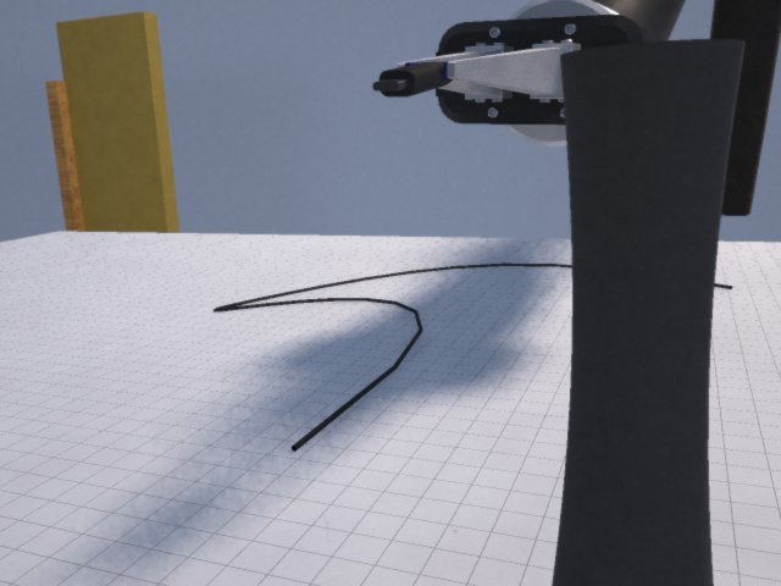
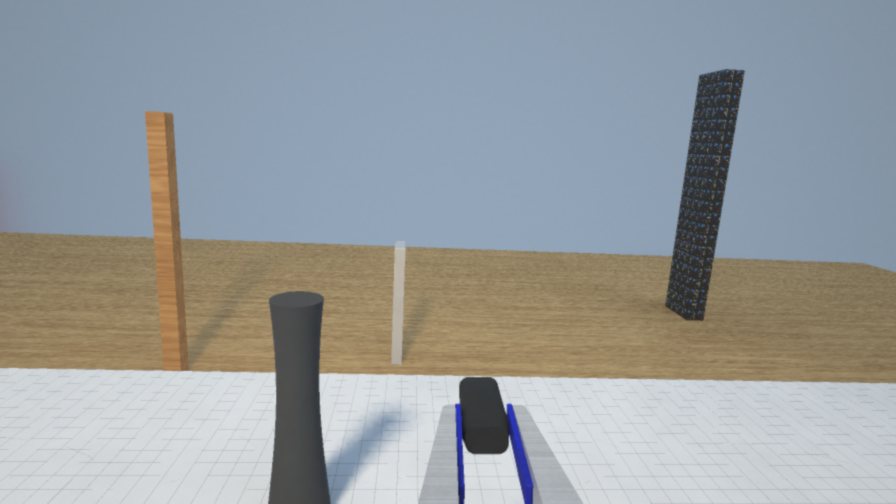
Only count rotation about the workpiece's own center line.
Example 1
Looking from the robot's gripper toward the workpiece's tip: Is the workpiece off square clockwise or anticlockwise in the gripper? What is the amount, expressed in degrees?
0°
